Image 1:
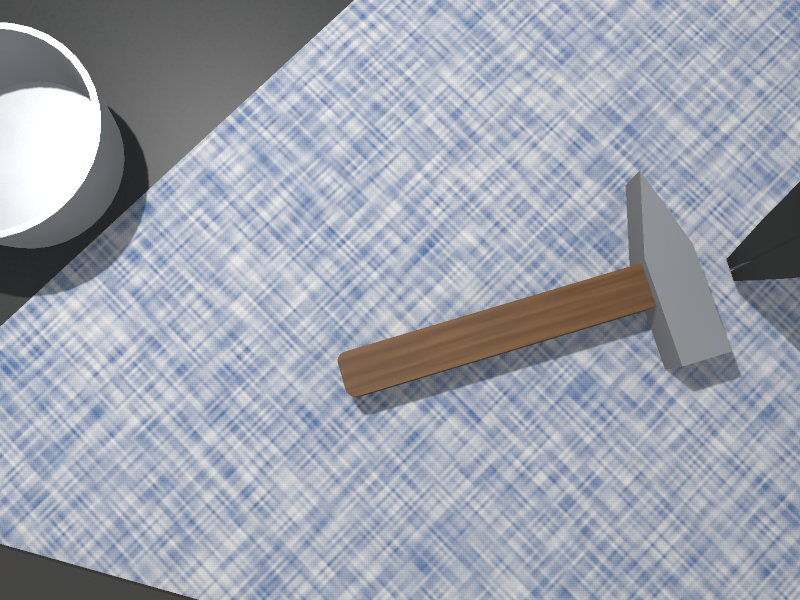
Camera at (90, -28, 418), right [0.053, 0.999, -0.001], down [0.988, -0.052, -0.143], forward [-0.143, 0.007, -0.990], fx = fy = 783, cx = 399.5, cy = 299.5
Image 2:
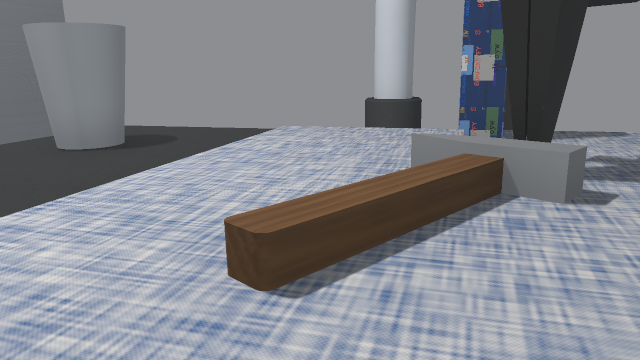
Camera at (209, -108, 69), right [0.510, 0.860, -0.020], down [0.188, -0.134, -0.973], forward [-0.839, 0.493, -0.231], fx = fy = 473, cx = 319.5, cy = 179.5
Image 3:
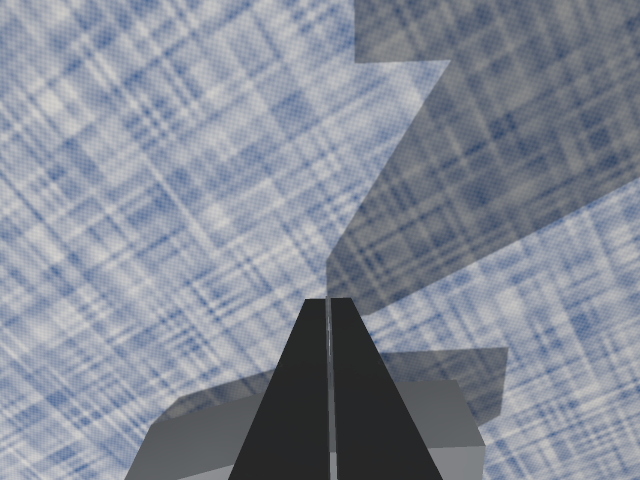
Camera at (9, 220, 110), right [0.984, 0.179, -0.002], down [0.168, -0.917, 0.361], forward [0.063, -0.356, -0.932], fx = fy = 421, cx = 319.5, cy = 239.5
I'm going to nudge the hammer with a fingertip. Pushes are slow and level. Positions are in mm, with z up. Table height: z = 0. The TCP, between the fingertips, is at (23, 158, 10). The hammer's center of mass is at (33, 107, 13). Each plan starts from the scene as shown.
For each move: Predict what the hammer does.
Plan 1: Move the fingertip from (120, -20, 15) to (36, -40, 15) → It slides, and turns clockwise by about 20° (seen from above).
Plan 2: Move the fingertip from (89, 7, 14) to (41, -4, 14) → It slides, and turns clockwise by about 15° (seen from above).
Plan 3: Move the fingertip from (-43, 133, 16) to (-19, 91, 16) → It slides, and turns counterclockwise by about 20° (seen from above).
